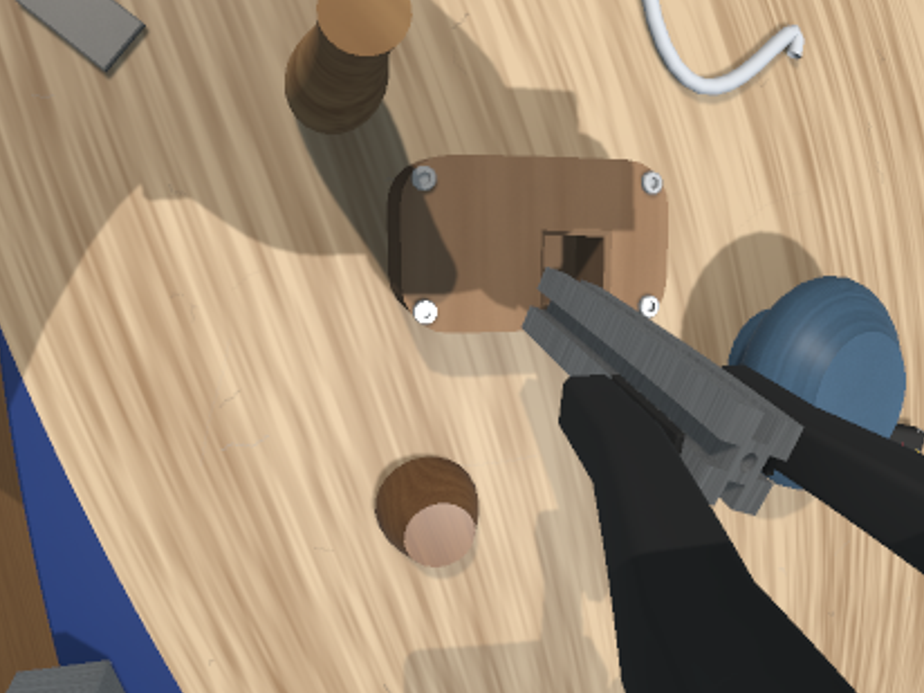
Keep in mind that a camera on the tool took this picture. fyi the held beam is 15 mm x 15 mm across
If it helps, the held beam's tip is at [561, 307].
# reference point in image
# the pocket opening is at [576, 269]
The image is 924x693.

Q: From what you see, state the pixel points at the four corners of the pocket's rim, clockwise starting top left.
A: [546, 236], [607, 236], [605, 302], [545, 303]

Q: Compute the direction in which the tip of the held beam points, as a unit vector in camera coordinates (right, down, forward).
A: [-0.04, -0.33, 0.94]

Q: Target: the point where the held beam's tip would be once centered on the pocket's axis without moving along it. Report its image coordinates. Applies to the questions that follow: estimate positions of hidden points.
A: [596, 275]

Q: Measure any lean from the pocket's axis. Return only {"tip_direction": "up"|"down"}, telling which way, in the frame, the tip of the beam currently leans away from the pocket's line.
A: {"tip_direction": "up"}

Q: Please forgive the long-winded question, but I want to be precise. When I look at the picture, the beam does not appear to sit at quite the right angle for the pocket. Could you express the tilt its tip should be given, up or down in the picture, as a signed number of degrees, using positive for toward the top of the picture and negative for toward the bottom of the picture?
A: -7°

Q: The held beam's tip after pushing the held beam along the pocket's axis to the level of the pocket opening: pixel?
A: [543, 299]

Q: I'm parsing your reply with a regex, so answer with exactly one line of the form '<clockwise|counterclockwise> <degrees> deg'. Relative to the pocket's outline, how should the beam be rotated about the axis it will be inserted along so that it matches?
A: counterclockwise 20 deg

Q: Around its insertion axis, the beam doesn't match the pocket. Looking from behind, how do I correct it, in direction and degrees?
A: Counter-clockwise by 20°

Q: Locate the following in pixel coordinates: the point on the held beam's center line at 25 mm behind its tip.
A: [609, 345]

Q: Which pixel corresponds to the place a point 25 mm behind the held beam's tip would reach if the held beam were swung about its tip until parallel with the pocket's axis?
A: [607, 327]

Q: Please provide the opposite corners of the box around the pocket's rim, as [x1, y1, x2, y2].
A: [545, 236, 607, 303]

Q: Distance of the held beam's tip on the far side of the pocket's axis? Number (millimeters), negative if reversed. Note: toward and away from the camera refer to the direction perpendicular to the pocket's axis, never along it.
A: -6

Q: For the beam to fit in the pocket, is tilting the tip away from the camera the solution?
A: Yes

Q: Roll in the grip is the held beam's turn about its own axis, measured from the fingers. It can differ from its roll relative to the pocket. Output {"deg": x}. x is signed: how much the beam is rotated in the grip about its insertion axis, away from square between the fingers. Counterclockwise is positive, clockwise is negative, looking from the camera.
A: {"deg": -20}

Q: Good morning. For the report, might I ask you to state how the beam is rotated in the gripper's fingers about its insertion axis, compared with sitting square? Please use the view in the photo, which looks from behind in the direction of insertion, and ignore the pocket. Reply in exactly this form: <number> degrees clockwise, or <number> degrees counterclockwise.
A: 20 degrees clockwise

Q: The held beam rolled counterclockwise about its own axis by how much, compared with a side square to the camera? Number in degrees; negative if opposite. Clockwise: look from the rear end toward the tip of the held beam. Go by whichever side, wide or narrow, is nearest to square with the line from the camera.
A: +16
